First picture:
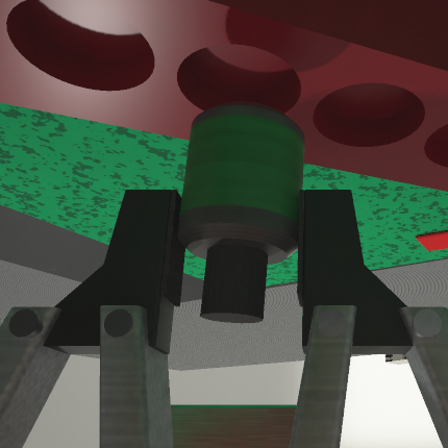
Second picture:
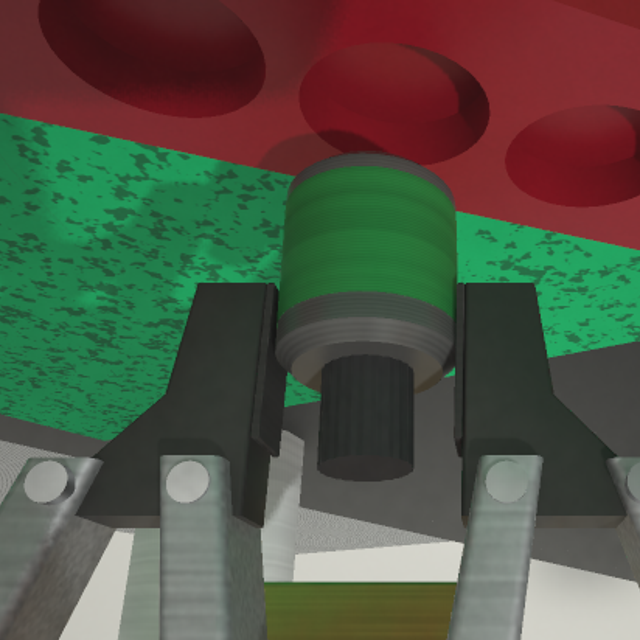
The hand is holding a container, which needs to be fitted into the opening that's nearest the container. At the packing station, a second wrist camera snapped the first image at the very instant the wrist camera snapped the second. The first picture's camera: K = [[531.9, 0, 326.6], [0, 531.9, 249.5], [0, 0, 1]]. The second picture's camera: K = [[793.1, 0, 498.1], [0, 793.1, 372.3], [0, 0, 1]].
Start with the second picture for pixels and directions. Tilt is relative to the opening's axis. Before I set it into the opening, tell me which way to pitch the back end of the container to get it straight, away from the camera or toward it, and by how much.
Away from the camera by 3°

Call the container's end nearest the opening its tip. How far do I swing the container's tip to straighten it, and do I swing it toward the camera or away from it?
3°, toward the camera

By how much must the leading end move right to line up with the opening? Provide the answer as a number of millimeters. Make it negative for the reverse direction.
2

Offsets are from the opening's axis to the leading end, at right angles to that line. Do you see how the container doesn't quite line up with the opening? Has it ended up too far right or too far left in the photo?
It's ended up too far left.

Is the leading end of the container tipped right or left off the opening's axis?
Left

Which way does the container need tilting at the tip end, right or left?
Right

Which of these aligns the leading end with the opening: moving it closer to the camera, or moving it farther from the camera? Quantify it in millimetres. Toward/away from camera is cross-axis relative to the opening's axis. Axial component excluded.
Closer, 3 mm

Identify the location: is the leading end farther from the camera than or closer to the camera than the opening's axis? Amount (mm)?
Farther, 3 mm

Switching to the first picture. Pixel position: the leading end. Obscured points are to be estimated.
[249, 126]

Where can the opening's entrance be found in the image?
[240, 86]

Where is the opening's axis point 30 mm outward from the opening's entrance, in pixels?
[231, 219]

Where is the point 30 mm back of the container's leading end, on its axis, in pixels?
[235, 274]

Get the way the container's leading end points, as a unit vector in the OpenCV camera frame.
[0.04, -0.96, 0.28]

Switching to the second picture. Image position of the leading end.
[372, 194]

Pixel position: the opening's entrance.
[395, 111]

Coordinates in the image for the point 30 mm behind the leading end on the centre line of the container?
[367, 404]

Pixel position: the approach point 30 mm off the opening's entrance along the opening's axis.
[384, 314]

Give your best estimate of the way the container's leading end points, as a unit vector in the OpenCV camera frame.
[-0.04, -0.92, 0.39]

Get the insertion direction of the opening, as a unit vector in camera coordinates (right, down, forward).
[0.00, -0.94, 0.34]

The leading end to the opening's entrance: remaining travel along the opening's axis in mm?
11 mm

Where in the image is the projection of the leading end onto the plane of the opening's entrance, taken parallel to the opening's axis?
[377, 123]

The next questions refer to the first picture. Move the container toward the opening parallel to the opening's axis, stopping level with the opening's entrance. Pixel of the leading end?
[252, 78]

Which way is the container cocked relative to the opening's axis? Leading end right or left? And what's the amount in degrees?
Right, 2°
